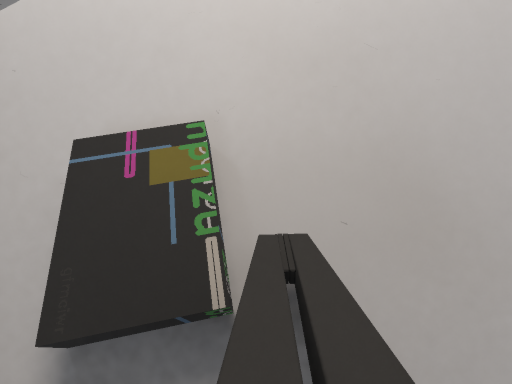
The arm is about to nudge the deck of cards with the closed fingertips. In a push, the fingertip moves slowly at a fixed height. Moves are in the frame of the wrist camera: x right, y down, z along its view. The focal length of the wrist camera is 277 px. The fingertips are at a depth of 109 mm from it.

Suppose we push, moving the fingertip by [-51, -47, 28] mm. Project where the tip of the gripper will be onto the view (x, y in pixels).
[175, 135]

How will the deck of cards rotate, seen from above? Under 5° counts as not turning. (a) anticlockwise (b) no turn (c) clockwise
a
